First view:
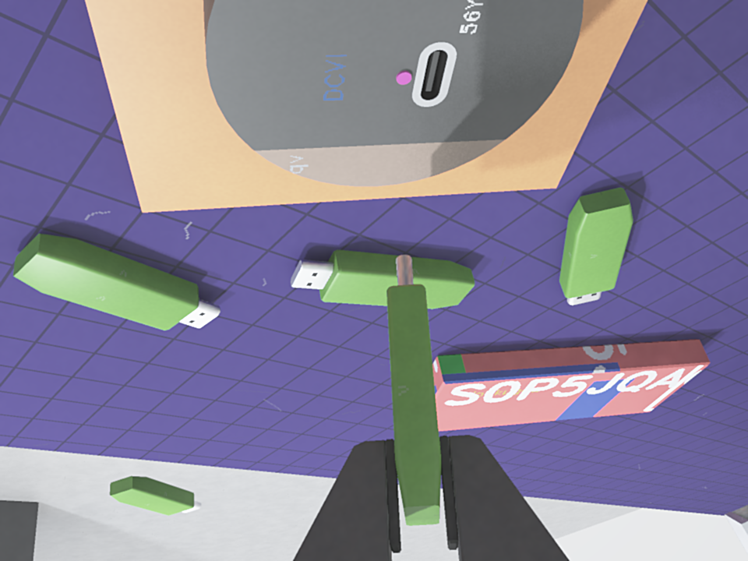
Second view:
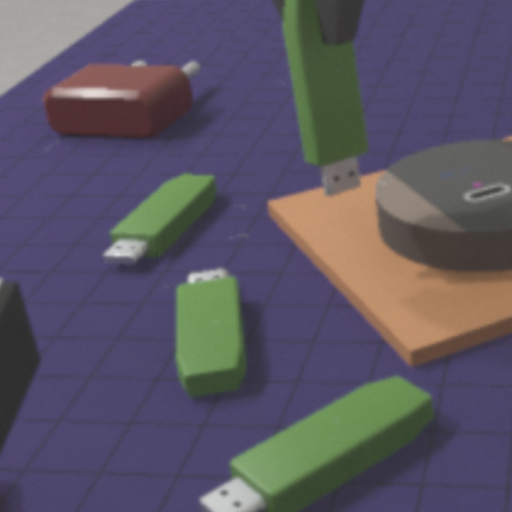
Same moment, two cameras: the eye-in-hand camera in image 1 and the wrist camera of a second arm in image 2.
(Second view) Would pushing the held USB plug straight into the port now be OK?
No. Tilt the held USB plug's tail end 3.0° right and 7.0° towards the camera, pivoting on its leading end. Twist it 10.5° clockwise, as seen from its tail end. Move the held USB plug 29.8 mm right and 12.7 mm away from the camera. Then guide it straight in.
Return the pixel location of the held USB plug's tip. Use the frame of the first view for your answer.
(404, 268)
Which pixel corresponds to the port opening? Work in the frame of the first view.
(433, 75)
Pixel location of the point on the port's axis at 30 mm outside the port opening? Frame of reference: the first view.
(490, 257)
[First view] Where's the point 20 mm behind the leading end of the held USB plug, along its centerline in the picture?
(412, 378)
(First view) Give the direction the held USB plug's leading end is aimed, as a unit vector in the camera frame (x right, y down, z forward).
[-0.03, -0.83, 0.56]
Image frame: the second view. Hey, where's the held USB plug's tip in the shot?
(343, 190)
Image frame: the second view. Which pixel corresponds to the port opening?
(487, 192)
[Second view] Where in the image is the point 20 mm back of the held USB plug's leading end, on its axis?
(327, 94)
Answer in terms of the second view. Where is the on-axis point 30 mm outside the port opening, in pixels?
(480, 59)
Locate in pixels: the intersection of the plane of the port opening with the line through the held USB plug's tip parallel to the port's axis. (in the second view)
(347, 230)
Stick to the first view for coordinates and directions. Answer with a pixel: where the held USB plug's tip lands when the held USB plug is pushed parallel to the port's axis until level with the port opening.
(394, 226)
